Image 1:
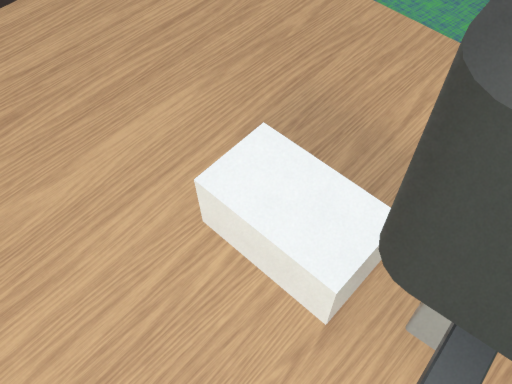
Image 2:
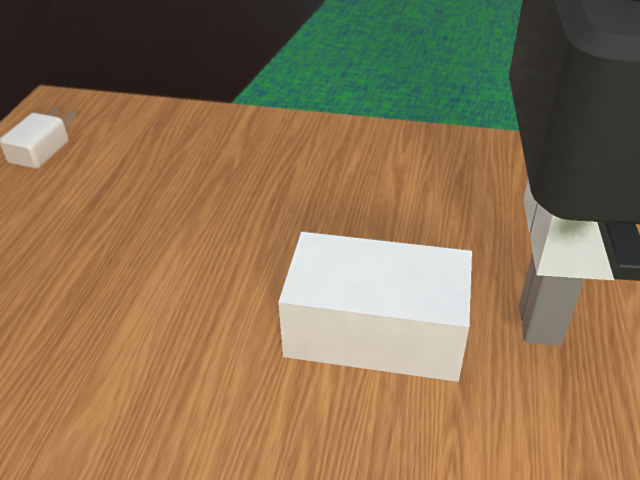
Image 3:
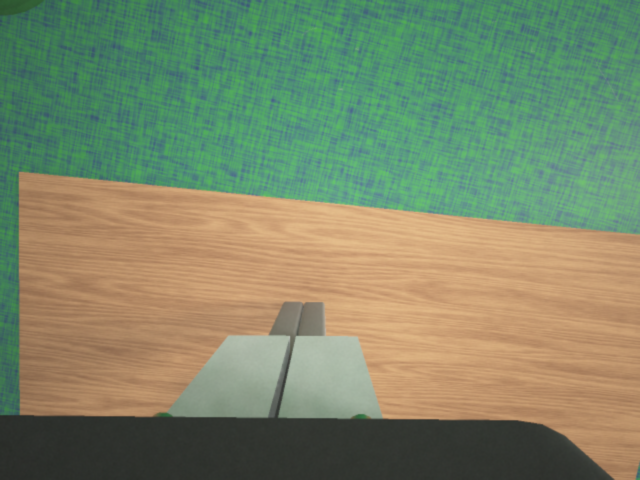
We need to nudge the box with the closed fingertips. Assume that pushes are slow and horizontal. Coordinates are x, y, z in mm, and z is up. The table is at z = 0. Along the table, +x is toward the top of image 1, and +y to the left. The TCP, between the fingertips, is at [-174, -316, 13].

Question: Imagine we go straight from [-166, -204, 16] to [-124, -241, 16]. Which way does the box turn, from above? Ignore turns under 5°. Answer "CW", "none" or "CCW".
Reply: CW
